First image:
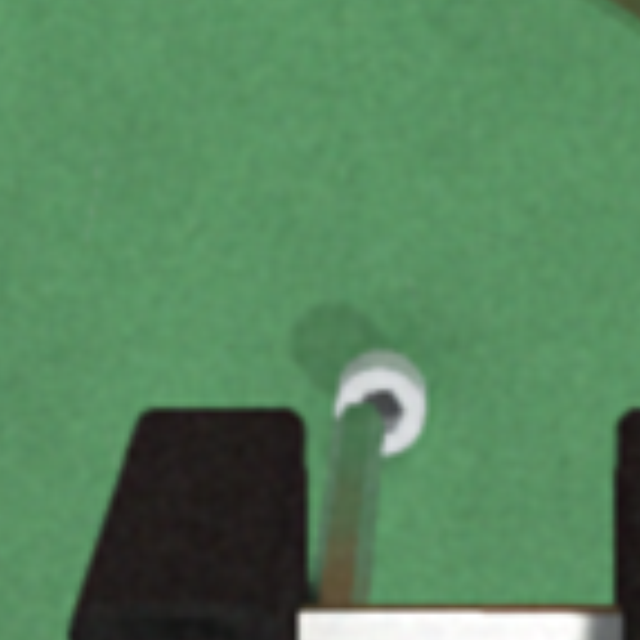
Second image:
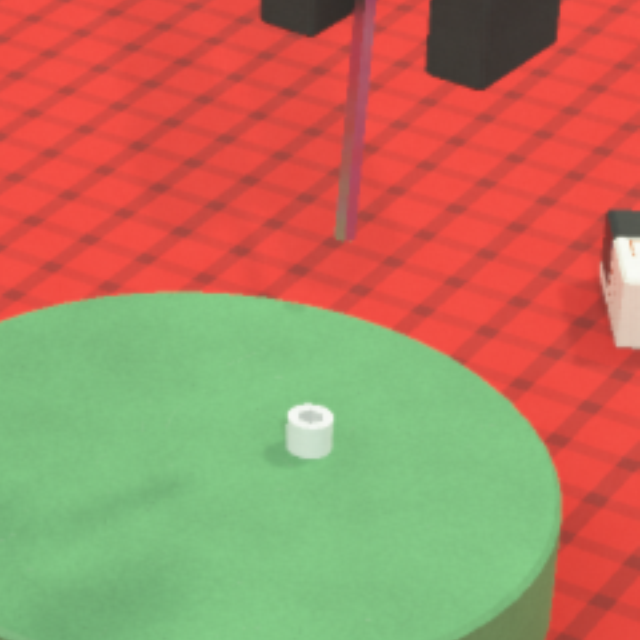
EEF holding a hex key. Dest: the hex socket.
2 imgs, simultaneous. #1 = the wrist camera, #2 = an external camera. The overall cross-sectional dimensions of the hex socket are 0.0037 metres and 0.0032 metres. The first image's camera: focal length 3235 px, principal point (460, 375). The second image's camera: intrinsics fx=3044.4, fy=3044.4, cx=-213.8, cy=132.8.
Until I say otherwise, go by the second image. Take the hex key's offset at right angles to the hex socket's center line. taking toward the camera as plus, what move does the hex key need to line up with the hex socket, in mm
+6.2 mm

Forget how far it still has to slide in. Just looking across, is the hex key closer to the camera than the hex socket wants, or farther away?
farther away

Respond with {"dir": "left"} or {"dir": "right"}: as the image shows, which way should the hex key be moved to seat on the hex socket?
{"dir": "left"}

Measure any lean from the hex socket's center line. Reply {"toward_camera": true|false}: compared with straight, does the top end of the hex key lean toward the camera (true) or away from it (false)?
{"toward_camera": false}
